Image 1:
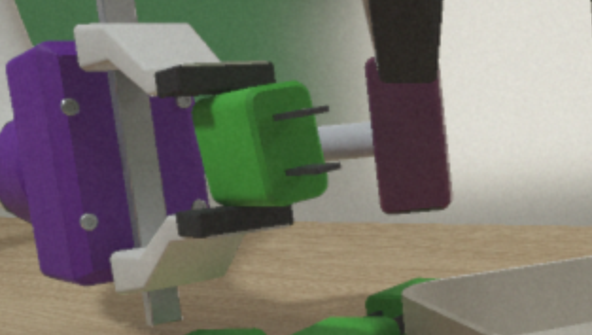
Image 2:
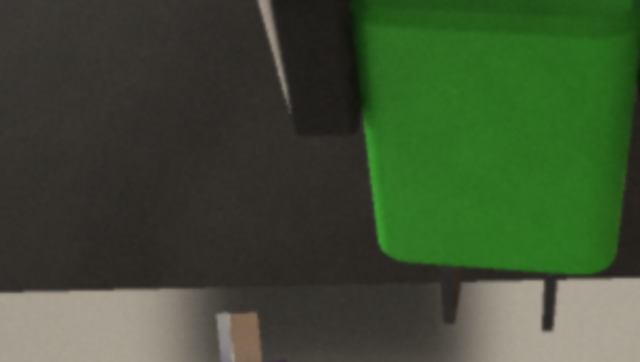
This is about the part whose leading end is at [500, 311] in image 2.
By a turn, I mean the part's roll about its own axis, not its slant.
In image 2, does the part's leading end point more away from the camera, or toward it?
away
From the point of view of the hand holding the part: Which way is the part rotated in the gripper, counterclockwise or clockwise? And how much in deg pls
6° clockwise
